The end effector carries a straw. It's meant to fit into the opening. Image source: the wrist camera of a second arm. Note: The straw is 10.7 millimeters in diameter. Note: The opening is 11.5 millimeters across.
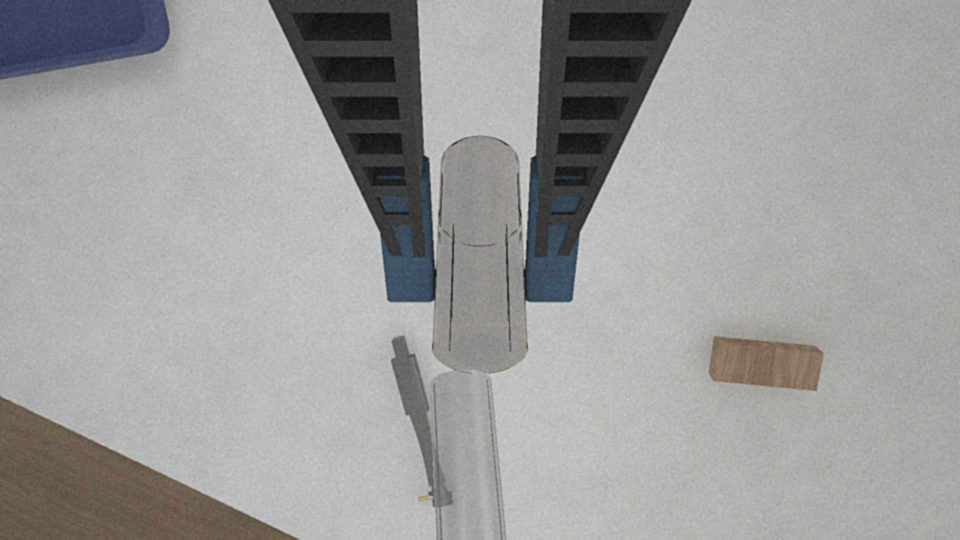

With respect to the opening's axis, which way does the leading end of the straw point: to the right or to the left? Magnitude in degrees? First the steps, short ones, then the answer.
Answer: Leading end at [460, 383]
20 mm back along its center line: [468, 498]
If it were straight, that would be at [458, 496]
The difference has a component of 10.0 px to the right
At about 6.35 px/mm, that's 10.0 / 6.35 = 1.6 mm
Its rear end leans asin(1.6 / 20) = 5° that way, so its leading end points to the left
Final answer: Left, 5 degrees
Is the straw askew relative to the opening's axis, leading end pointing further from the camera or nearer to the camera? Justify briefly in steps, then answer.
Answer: Leading end at [460, 383]
20 mm back along its center line: [468, 498]
If it were straight, that would be at [458, 496]
The difference has a component of 2.3 px further from the camera
At about 2.37 px/mm, that's 2.3 / 2.37 = 1.0 mm
Its rear end leans asin(1.0 / 20) = 3° that way, so its leading end points nearer to the camera
Final answer: Nearer
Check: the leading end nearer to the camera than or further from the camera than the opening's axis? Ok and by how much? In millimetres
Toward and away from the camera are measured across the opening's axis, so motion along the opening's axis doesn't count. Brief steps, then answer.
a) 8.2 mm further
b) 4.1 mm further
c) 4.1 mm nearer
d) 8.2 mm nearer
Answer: Leading end at [460, 383], opening at [480, 350]
Gap along the axis ≈ 9.2 mm
Pushed straight in, it lands at [461, 338]
Its miss has a component of 12.0 px nearer to the camera
Scale that way ≈ 2.92 px/mm
Offset = 12.0 / 2.92 = 4.1 mm
Final answer: c
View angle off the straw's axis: 64 degrees
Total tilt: 5 degrees
